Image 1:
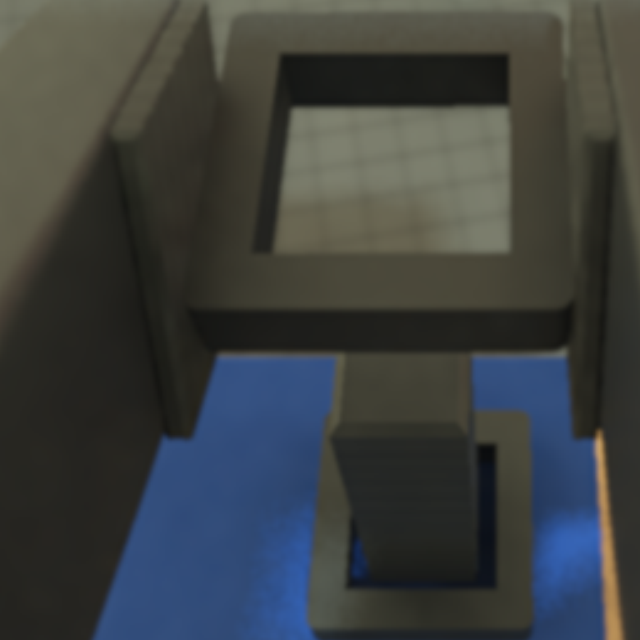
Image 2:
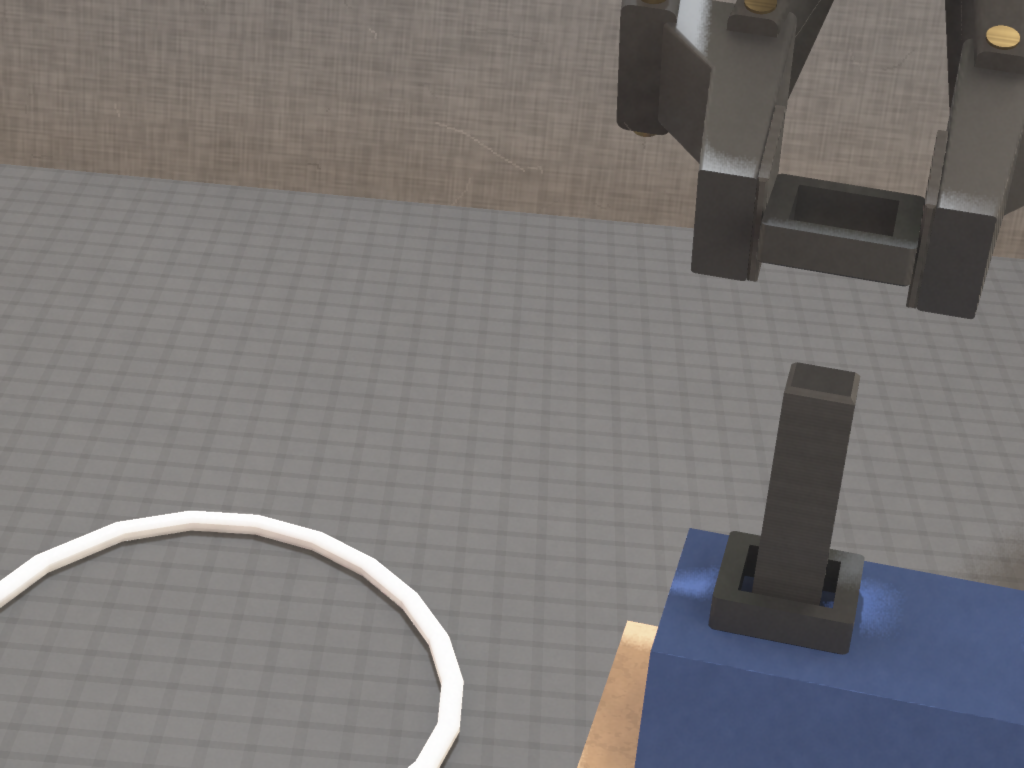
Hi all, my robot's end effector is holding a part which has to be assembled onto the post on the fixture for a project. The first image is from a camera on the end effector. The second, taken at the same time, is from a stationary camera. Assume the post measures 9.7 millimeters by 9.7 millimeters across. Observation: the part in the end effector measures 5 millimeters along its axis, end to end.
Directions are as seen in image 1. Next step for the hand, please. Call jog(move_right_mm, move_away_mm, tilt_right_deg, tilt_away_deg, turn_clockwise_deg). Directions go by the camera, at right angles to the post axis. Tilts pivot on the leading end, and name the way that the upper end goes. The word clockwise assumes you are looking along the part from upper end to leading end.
jog(-1.1, -1.3, 0, 0, 0)
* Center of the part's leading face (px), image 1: (394, 199)
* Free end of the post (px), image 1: (401, 367)
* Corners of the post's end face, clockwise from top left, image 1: (348, 315), (459, 315), (456, 421), (339, 421)
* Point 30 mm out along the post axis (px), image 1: (362, 119)
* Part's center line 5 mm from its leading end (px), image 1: (388, 150)
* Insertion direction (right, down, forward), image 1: [0.00, 0.61, 0.80]
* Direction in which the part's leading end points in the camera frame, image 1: [0.00, 0.61, 0.79]
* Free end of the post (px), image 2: (823, 379)
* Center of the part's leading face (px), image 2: (838, 247)
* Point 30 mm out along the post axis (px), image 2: (857, 175)
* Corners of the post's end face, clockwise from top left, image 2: (797, 362), (855, 372), (850, 396), (790, 386)
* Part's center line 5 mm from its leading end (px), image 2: (844, 212)
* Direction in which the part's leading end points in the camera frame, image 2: [-0.09, 0.89, 0.44]
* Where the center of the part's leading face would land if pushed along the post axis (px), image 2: (815, 382)
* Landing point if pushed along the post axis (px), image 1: (414, 348)

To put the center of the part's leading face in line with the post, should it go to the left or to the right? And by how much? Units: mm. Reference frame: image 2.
Right, 0.9 mm

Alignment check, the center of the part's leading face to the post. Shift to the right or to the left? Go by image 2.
Right

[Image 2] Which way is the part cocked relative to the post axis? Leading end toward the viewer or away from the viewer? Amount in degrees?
0 deg
